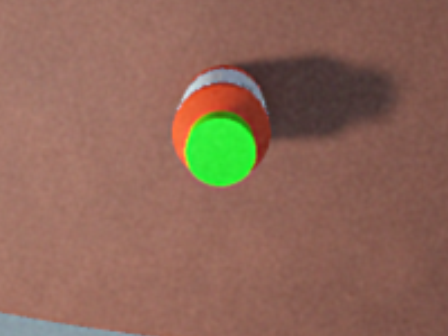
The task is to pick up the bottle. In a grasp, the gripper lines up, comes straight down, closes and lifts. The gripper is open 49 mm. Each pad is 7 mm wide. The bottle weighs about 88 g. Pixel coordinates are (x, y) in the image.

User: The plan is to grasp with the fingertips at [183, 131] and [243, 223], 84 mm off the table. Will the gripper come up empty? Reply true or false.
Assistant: true
